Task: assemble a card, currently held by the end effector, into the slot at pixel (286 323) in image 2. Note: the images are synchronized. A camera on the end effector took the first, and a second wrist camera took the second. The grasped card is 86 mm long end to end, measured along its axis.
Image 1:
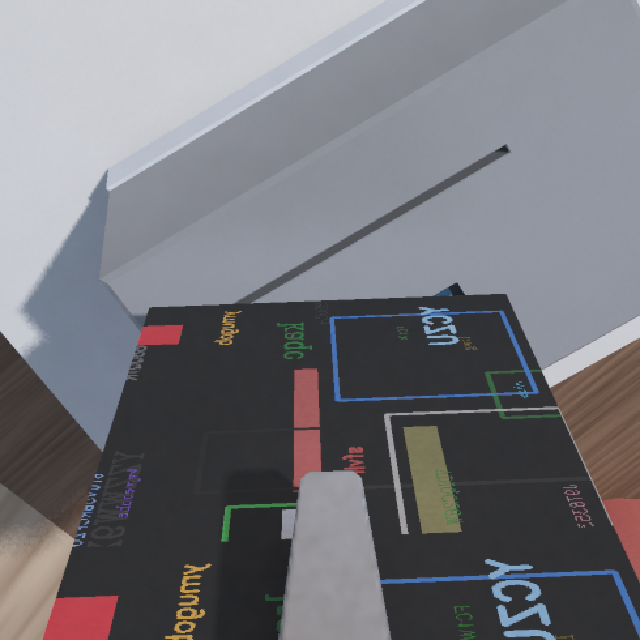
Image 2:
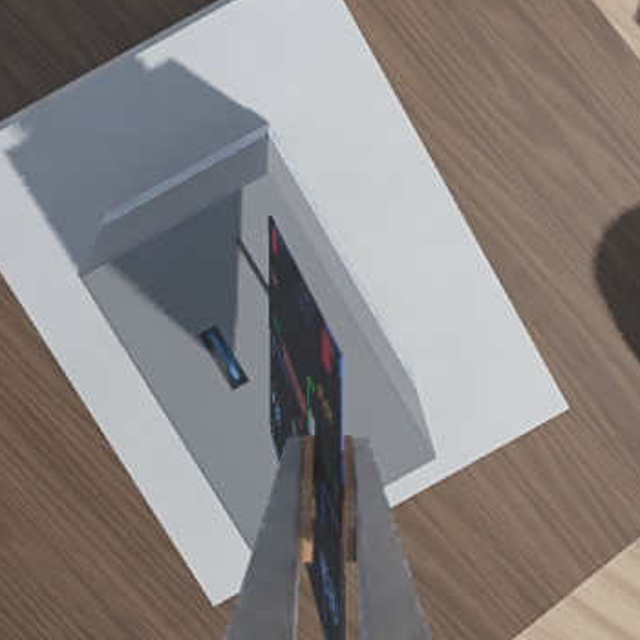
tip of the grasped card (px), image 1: [328, 302]
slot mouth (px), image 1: [360, 235]
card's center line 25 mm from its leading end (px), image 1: [332, 372]
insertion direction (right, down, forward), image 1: [-0.12, -0.38, 0.92]
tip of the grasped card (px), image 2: [270, 322]
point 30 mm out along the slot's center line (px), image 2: [288, 383]
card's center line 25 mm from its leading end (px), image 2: [285, 364]
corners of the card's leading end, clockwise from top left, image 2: [268, 221], [271, 220], [273, 423], [270, 424]
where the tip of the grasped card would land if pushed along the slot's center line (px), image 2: [271, 298]
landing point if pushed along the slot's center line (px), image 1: [317, 261]
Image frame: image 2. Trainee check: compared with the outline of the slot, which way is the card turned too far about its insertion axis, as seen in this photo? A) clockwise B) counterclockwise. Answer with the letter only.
A
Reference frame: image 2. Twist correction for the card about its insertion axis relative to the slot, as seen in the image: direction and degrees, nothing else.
counterclockwise 29.1°
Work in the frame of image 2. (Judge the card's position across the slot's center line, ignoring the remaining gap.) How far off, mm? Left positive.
4.1 mm
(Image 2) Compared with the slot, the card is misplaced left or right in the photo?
Left
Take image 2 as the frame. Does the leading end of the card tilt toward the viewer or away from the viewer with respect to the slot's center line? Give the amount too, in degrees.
5.2° away
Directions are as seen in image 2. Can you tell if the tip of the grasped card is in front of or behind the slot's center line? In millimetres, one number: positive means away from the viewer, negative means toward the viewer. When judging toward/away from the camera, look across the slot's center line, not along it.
-7.1
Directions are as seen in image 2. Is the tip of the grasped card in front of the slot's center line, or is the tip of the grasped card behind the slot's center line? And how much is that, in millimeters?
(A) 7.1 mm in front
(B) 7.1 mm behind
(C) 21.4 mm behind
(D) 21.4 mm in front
A
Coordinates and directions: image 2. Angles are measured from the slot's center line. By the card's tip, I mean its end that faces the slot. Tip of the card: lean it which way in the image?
Right
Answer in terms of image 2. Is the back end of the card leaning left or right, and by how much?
Right, 7.7°
